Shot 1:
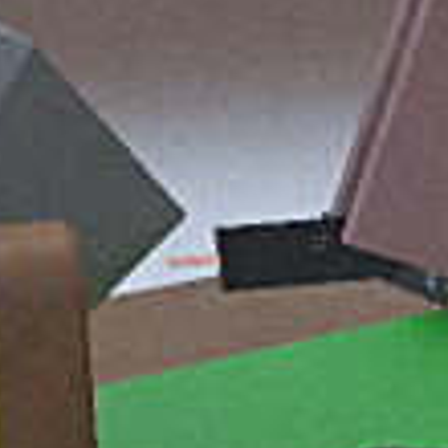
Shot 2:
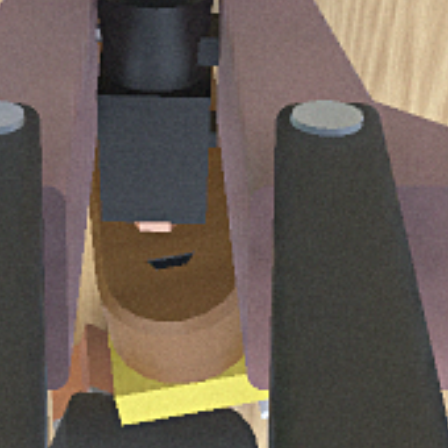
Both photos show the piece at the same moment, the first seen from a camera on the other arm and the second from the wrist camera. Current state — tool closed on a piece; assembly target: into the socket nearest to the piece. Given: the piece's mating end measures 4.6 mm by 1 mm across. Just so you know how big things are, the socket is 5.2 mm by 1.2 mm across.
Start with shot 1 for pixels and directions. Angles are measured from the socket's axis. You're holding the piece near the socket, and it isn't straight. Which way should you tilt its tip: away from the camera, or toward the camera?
toward

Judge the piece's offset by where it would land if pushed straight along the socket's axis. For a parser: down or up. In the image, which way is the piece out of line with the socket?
up
